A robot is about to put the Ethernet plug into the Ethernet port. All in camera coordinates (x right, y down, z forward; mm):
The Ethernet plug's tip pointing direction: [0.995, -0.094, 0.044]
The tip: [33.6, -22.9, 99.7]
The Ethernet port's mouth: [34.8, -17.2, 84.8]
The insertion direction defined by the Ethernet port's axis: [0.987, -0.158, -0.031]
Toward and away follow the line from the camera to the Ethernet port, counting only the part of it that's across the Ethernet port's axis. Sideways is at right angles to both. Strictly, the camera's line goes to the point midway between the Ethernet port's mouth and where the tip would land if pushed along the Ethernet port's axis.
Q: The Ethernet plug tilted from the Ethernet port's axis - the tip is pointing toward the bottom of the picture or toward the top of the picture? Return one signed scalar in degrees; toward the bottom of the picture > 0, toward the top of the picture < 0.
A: 4.3

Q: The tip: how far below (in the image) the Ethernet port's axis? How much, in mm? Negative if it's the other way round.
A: -3

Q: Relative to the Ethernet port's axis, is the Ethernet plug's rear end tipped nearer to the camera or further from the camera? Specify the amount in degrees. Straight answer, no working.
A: nearer, 3.7°

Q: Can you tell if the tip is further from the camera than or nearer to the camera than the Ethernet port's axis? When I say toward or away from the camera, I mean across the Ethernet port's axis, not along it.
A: further
